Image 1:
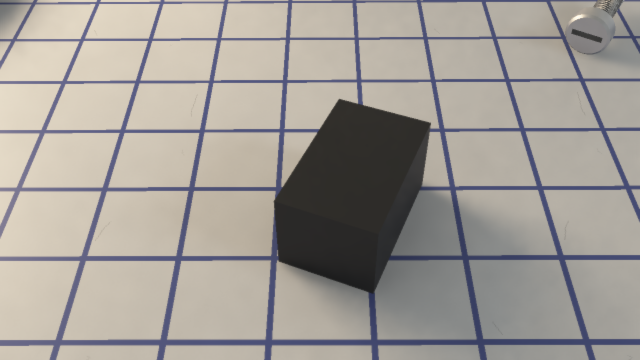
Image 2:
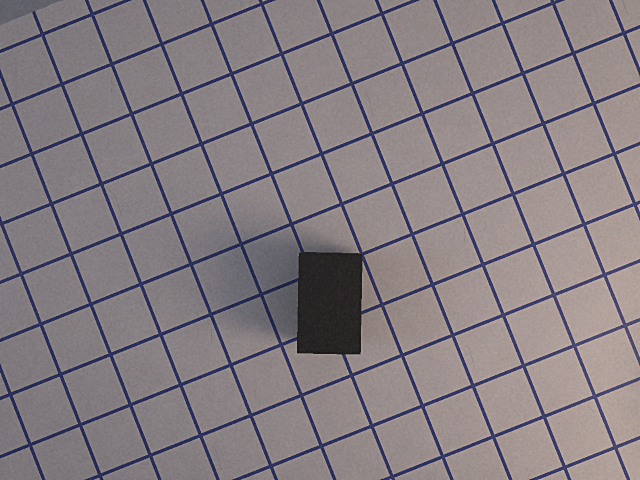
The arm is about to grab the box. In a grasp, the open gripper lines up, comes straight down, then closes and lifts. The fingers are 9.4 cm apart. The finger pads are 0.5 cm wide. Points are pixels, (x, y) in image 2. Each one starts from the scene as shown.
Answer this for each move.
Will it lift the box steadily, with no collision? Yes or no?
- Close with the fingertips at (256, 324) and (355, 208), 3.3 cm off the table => No
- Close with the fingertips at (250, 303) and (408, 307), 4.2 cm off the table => No
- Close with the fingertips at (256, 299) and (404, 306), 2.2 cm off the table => Yes
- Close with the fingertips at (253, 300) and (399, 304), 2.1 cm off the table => Yes
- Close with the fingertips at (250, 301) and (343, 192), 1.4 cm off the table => No
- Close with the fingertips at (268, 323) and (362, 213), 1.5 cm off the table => No
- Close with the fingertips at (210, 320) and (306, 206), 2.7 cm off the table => No
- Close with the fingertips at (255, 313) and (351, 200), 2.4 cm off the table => No
